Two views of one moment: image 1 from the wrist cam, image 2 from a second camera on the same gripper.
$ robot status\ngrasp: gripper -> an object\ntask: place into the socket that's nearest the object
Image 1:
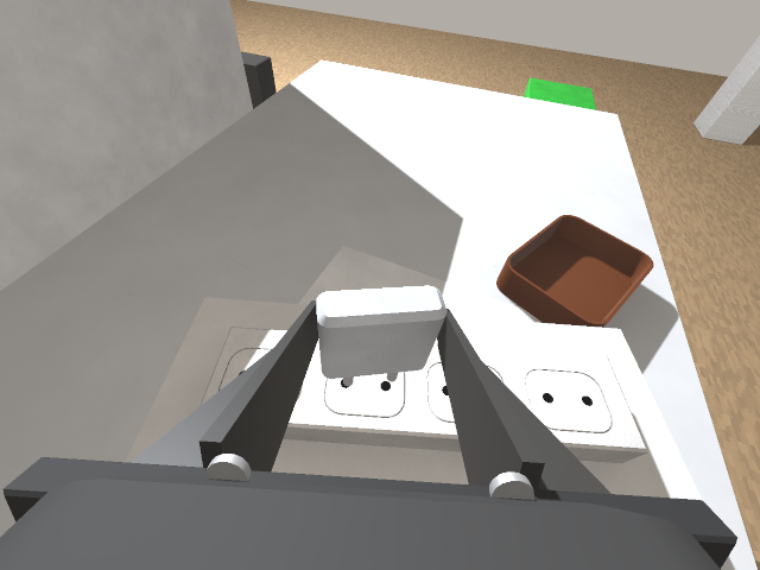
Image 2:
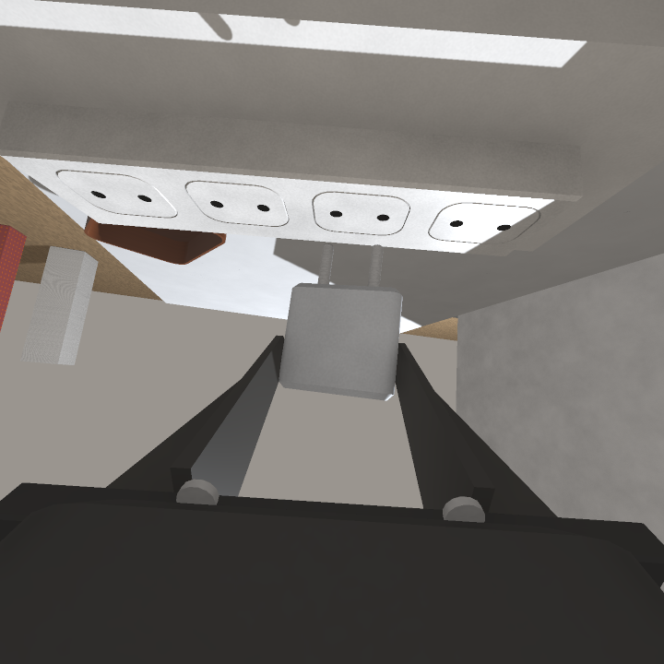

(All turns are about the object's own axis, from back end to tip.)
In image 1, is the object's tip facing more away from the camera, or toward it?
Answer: away

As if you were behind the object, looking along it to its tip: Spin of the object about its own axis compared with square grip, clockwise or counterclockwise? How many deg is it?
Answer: counterclockwise, 12°
